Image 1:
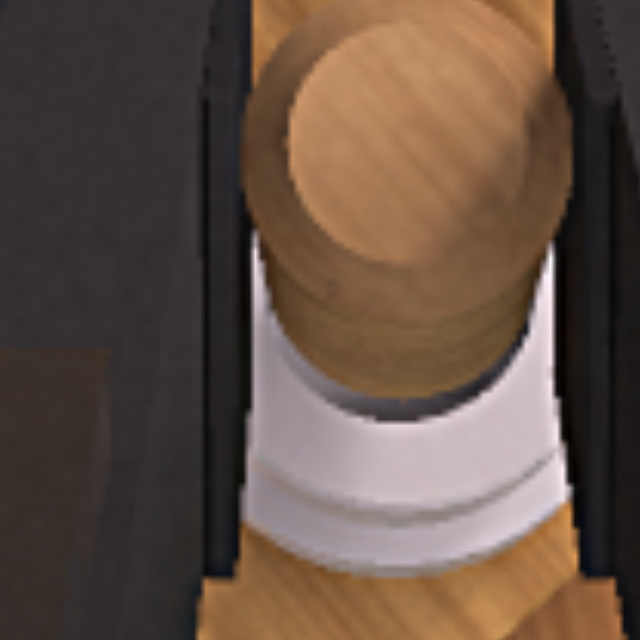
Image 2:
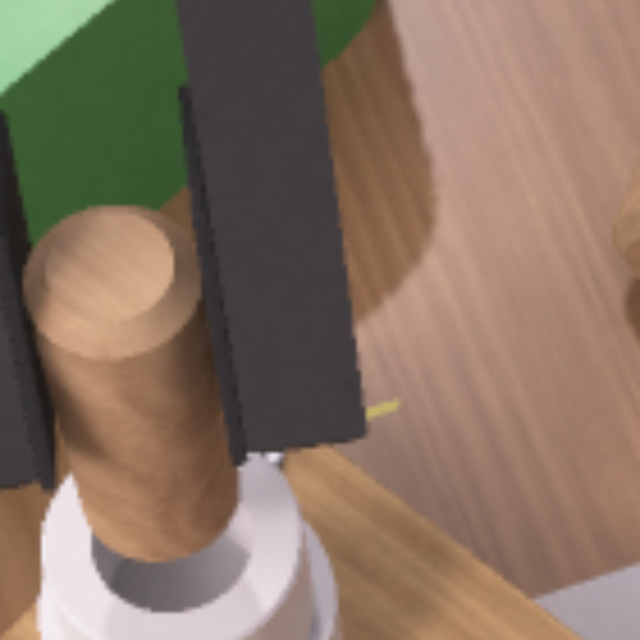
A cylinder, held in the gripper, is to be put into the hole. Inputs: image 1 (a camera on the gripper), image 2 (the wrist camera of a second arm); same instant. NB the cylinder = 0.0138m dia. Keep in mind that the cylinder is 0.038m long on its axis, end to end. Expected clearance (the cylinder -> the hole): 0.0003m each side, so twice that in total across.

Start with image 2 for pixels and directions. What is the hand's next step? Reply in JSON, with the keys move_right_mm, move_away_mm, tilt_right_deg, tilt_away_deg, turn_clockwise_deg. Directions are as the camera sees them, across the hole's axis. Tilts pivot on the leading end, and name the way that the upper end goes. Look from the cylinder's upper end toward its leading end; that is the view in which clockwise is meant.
{"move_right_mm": 0.0, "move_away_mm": 0.0, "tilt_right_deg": 0, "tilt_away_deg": 0, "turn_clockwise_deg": 0}
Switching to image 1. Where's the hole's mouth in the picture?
(399, 279)
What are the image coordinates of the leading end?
(400, 262)
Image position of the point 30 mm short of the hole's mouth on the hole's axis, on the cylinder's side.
(405, 195)
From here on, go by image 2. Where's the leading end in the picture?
(163, 501)
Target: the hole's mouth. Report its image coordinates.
(172, 539)
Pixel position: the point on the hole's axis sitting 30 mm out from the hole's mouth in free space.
(131, 365)
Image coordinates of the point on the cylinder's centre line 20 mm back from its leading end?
(136, 383)
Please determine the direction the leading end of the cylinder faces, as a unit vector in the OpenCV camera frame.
[0.02, 0.40, 0.92]
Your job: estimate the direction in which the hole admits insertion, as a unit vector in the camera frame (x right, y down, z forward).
[0.02, 0.40, 0.92]
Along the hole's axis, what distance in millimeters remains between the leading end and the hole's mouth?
7.1 mm
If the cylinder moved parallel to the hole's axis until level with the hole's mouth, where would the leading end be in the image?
(171, 539)
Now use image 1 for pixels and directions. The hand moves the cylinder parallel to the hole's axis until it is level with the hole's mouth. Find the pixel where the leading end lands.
(399, 279)
